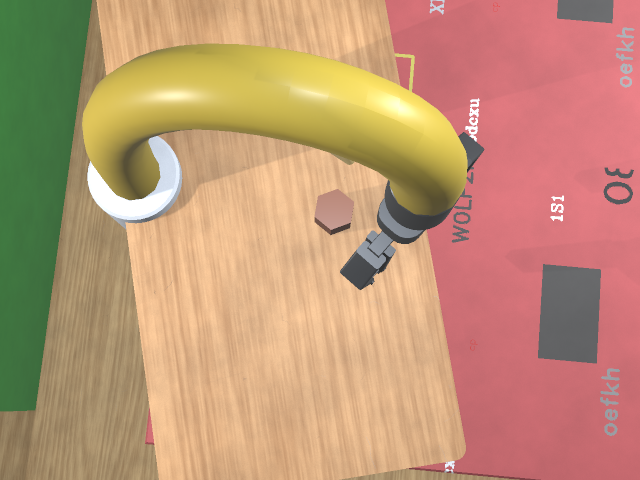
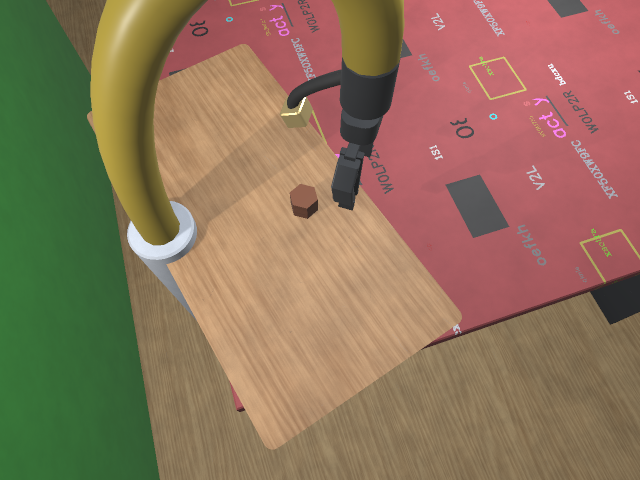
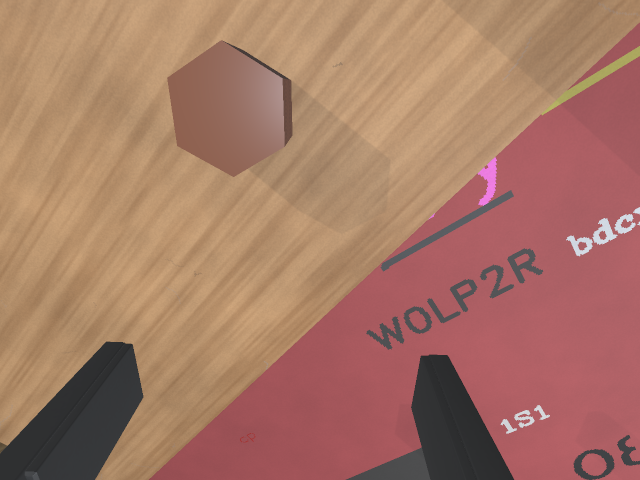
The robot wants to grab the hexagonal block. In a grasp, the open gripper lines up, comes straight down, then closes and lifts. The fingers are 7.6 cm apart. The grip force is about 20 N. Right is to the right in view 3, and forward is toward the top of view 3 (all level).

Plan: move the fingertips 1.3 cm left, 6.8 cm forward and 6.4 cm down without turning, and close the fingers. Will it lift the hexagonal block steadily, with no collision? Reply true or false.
true
